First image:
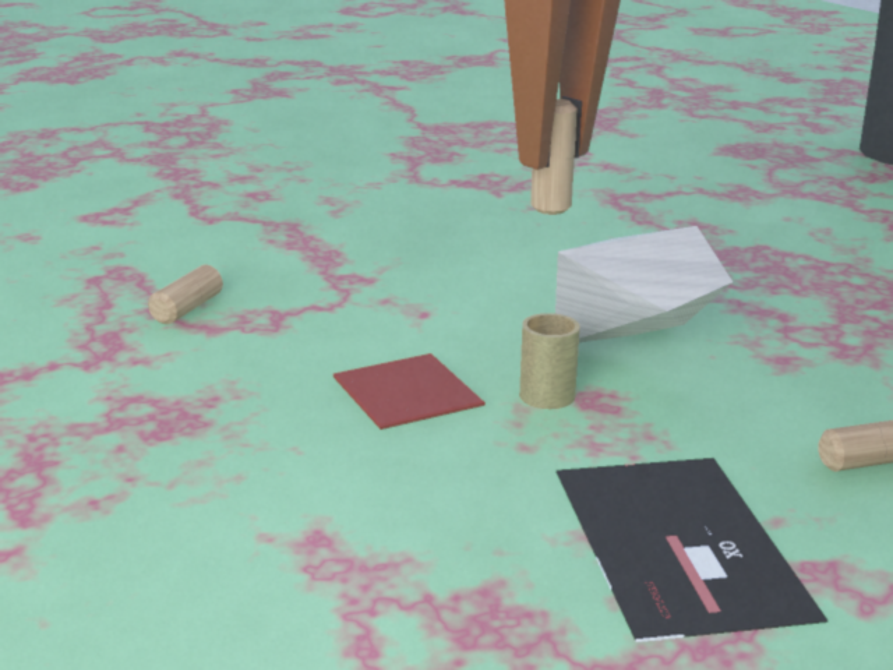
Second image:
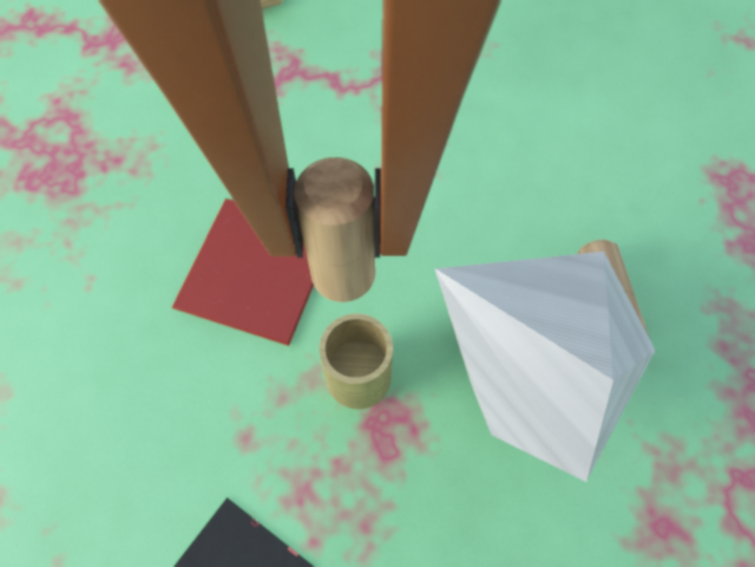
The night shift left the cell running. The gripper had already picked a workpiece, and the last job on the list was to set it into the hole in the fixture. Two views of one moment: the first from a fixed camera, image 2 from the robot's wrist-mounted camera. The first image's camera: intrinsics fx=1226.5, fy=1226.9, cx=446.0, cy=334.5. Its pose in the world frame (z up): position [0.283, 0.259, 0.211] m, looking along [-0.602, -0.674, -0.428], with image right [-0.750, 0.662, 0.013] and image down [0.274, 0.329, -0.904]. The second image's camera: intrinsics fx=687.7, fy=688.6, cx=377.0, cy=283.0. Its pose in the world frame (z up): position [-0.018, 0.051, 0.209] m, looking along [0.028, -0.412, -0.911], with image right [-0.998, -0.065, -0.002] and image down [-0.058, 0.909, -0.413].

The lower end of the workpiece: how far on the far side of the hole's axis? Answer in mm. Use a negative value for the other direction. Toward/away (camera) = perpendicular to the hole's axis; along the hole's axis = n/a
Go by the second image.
1.8
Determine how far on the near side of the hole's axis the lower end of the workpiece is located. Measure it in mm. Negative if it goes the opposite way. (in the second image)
-1.8
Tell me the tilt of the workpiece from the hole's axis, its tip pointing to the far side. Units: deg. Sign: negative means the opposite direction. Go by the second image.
-1
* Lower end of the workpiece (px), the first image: [551, 209]
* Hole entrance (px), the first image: [551, 324]
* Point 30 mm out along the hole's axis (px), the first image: [555, 245]
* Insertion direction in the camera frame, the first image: [-0.01, 0.90, 0.43]
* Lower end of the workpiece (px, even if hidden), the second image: [344, 276]
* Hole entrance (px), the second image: [355, 347]
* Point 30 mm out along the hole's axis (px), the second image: [352, 306]
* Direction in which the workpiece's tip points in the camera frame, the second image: [0.00, 0.42, 0.91]
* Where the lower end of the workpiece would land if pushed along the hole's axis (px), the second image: [351, 342]
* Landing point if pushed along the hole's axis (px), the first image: [545, 324]
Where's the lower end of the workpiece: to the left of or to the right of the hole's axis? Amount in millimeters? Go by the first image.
Left, 2.1 mm
